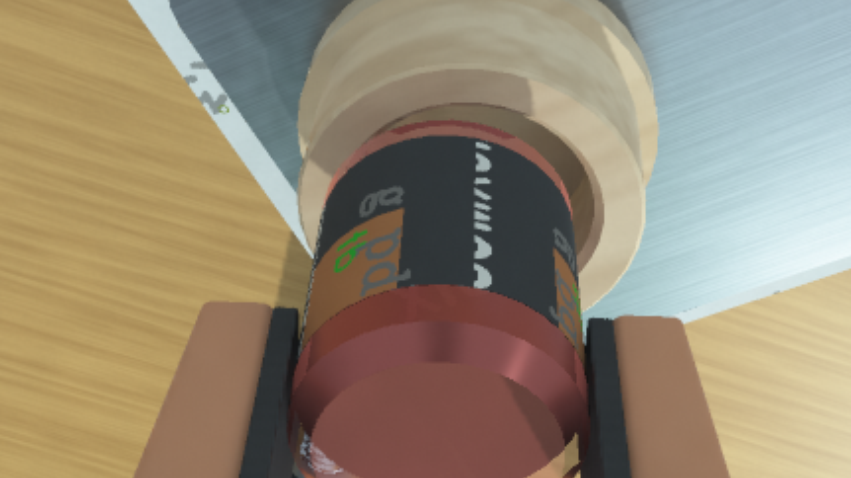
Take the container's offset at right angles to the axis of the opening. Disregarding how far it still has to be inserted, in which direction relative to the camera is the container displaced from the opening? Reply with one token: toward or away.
toward
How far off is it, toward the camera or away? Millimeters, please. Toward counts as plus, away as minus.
+3.1 mm
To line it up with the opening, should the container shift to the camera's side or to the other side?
the other side
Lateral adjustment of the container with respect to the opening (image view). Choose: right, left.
Right
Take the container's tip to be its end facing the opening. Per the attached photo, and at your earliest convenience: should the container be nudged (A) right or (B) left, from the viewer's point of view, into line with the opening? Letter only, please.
A
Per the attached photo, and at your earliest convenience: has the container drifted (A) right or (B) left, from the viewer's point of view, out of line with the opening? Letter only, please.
B
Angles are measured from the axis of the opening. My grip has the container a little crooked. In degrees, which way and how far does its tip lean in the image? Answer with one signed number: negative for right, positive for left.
3°
